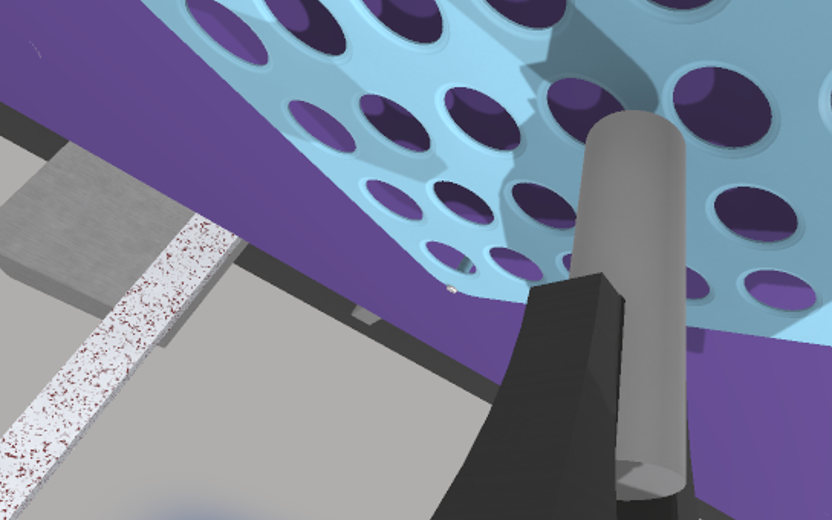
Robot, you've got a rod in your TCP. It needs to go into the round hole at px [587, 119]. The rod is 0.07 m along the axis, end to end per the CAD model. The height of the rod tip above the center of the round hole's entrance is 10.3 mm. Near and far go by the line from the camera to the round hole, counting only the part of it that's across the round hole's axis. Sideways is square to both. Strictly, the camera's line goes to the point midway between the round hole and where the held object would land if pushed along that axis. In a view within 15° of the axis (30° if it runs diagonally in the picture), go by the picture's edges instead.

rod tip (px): (635, 150)
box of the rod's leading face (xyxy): [585, 110, 685, 185]
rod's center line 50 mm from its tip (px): (622, 364)
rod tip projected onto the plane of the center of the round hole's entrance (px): (652, 116)
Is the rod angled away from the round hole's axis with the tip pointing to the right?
no
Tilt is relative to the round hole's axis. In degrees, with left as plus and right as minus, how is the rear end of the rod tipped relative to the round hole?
-15°
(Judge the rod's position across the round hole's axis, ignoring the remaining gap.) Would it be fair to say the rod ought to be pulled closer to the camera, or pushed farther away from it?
pushed
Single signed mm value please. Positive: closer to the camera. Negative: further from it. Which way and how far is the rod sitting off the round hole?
12
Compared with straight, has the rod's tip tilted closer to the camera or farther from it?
Farther from the camera.
